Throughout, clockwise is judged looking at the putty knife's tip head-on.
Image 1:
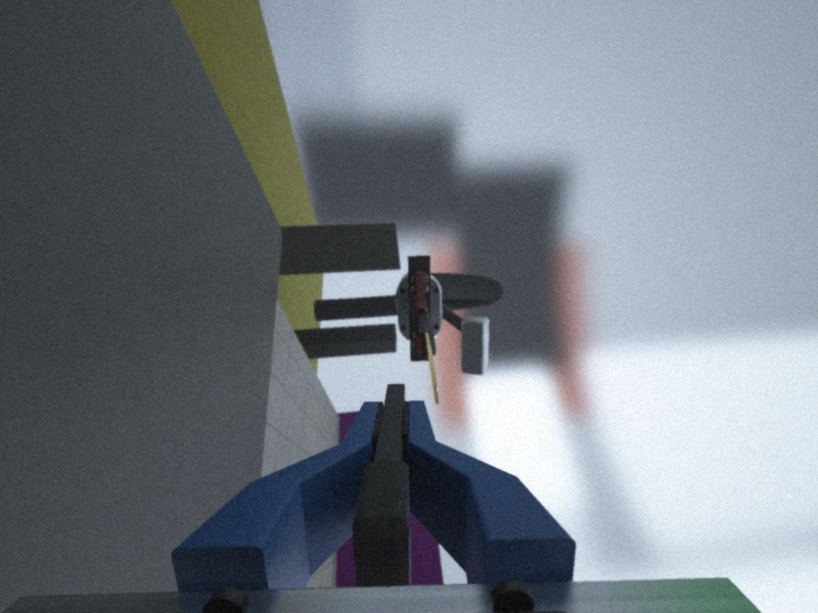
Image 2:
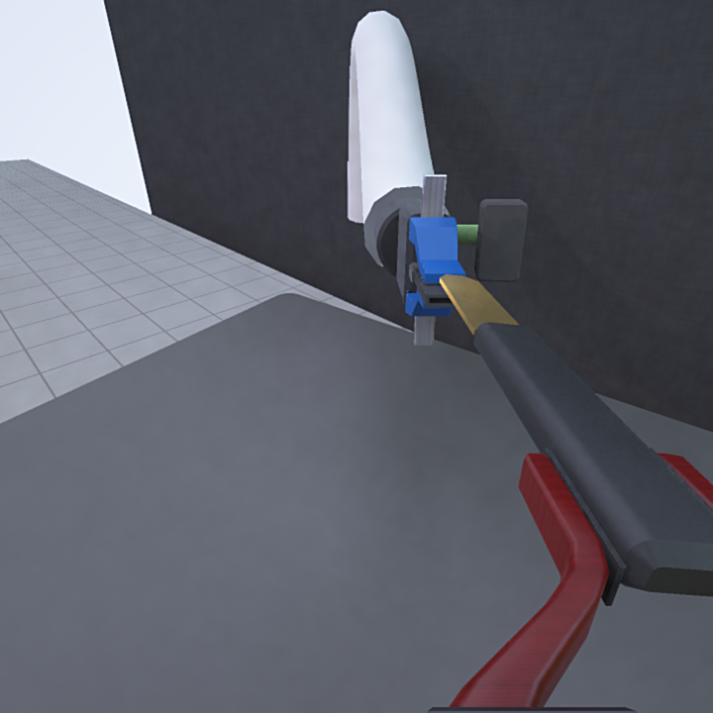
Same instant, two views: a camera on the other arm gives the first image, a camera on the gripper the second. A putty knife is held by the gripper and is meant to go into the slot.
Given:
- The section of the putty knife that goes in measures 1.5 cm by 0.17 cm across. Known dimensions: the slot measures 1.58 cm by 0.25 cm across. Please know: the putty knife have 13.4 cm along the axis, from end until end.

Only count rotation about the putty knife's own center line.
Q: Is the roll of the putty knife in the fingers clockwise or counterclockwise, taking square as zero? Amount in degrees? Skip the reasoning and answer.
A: 6.1° counterclockwise
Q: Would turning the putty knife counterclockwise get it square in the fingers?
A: No
